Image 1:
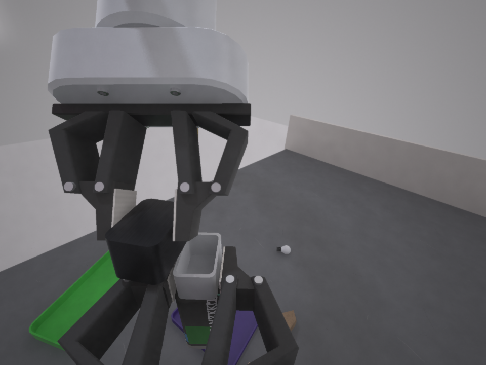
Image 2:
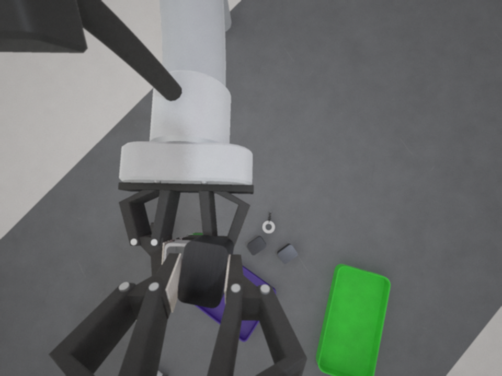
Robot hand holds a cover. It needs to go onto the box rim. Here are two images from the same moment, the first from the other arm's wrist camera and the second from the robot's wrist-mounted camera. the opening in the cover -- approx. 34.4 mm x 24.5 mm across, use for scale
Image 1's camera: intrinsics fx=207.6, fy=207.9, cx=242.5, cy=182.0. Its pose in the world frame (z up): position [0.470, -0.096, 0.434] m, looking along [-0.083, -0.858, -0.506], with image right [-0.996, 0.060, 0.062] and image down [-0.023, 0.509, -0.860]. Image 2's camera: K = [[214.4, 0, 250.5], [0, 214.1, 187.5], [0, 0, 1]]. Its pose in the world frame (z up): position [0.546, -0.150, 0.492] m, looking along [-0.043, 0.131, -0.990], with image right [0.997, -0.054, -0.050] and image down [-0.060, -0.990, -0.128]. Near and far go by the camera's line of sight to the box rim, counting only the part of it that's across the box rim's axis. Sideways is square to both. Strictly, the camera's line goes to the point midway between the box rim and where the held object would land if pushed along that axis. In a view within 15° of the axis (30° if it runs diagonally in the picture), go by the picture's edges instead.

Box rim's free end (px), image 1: (199, 252)
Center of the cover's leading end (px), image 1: (155, 254)
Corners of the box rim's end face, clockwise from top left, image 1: (186, 232), (221, 232), (214, 277), (171, 276)
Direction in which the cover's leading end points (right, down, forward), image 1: [-0.08, 0.89, 0.45]
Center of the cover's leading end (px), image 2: (212, 262)
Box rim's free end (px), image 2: (179, 267)
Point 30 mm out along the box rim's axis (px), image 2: (162, 279)
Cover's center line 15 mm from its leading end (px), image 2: (206, 268)
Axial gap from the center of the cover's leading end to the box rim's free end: 2.2 mm
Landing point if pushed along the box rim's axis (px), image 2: (213, 261)
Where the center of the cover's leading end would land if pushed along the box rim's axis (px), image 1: (156, 257)

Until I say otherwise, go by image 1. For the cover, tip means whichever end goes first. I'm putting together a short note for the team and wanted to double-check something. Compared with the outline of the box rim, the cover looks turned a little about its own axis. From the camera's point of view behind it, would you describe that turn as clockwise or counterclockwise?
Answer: Clockwise

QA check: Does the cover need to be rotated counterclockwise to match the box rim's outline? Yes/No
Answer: Yes

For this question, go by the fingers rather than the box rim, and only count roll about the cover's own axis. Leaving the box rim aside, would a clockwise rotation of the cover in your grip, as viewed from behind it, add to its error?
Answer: Yes

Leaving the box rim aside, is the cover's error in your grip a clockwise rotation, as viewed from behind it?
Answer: Yes

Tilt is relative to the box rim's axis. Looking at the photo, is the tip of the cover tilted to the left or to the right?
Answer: To the left.

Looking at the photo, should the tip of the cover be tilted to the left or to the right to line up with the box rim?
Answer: To the right.
